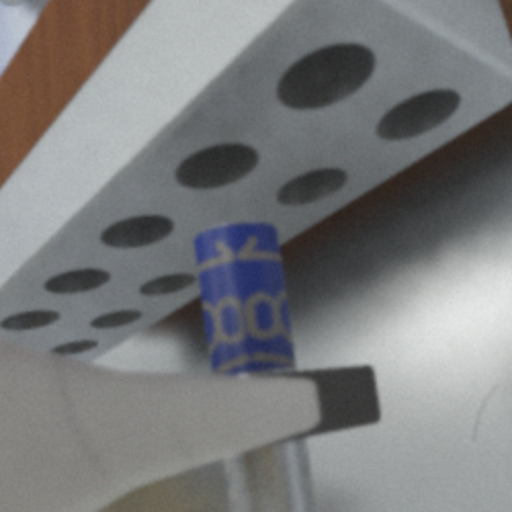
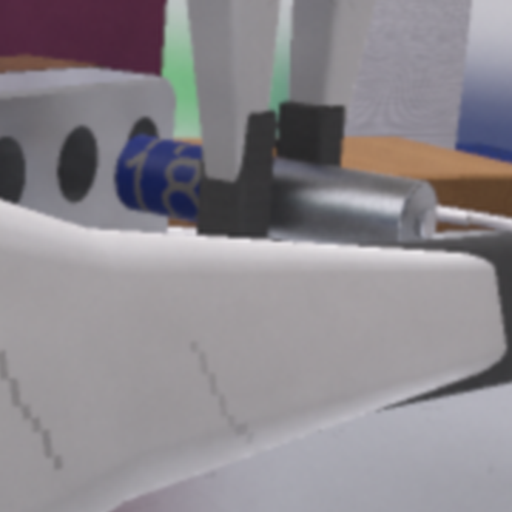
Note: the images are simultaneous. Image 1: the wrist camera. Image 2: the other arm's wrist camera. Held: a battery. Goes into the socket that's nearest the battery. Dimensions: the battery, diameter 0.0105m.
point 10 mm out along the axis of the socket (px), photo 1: (236, 240)
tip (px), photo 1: (235, 233)
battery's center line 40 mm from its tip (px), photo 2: (391, 218)
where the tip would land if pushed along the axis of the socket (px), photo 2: (79, 163)
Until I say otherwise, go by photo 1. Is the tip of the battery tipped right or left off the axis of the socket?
right
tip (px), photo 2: (135, 172)
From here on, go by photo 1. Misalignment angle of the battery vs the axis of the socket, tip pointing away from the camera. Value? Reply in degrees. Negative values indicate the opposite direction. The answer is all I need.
-5.6
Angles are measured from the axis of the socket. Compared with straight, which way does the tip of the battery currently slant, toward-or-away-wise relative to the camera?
Toward the camera
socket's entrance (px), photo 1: (217, 167)
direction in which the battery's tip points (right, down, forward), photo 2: [-0.85, -0.19, 0.49]
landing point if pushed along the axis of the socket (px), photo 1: (217, 166)
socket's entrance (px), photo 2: (78, 164)
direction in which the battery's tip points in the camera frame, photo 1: [-0.14, -0.99, 0.03]
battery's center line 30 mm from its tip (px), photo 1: (268, 471)
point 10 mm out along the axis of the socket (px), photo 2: (140, 174)
